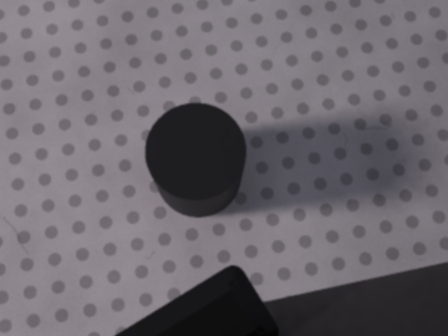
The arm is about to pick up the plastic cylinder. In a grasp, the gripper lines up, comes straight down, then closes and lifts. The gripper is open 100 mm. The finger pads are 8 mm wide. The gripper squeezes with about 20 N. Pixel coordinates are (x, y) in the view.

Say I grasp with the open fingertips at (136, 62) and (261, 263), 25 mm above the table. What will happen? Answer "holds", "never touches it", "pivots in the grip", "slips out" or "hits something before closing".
holds
